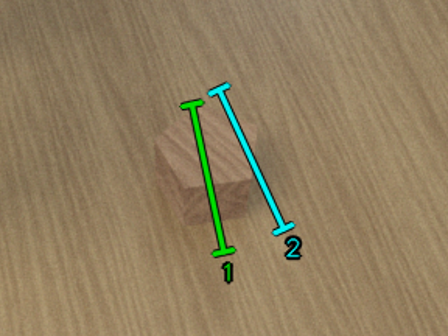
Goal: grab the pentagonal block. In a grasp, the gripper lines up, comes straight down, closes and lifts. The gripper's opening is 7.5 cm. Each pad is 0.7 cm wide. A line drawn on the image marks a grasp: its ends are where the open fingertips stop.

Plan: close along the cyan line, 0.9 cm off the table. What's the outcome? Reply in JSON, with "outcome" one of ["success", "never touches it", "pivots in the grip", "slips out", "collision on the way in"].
{"outcome": "slips out"}
